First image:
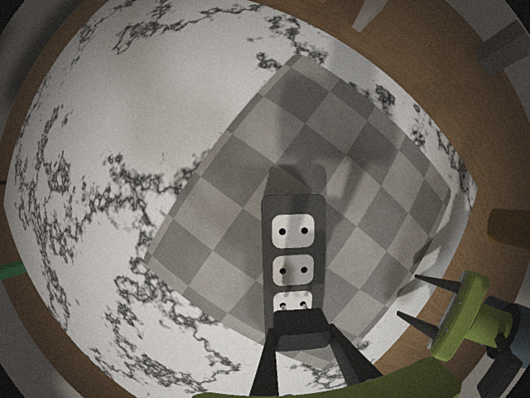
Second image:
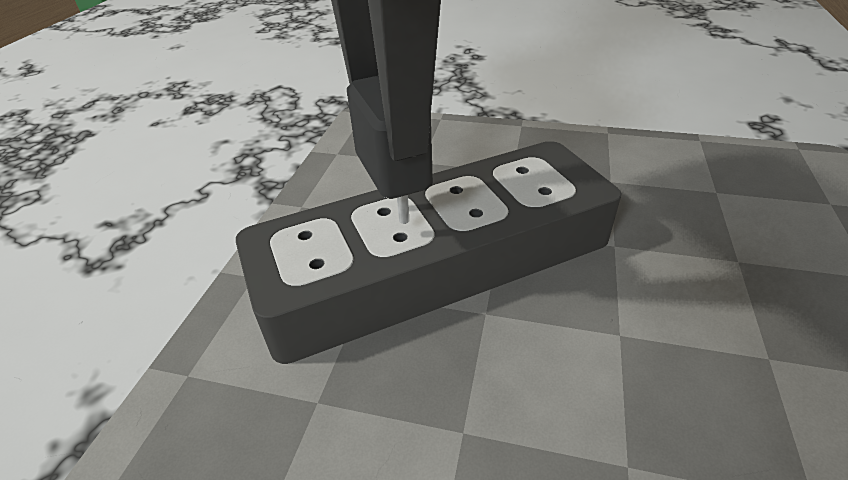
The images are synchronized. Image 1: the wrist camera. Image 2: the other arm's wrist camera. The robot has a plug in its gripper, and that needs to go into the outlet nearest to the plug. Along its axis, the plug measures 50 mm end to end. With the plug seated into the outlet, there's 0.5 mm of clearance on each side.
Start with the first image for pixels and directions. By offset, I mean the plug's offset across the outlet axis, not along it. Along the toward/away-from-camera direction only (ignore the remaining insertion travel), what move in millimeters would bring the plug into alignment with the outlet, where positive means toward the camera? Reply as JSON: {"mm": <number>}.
{"mm": -2.5}

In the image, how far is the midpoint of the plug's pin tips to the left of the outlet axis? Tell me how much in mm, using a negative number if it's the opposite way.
-0.6

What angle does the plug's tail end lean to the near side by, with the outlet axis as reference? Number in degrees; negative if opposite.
0.0

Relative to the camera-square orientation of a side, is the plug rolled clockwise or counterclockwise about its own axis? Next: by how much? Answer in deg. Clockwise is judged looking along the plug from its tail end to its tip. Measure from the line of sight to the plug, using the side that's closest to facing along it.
Clockwise, 15.2°
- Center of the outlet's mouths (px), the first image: (292, 304)
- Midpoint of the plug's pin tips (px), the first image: (294, 306)
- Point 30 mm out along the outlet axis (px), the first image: (297, 322)
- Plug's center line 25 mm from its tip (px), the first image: (298, 322)
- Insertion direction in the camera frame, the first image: [0.00, 0.00, 1.00]
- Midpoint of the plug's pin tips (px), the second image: (396, 208)
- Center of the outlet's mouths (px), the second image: (391, 224)
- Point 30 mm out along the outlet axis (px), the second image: (385, 164)
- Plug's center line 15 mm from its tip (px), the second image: (393, 178)
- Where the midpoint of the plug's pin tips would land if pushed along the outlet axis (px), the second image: (397, 222)
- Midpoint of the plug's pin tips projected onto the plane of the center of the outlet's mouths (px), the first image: (293, 302)

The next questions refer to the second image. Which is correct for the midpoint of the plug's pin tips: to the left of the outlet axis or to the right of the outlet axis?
Right
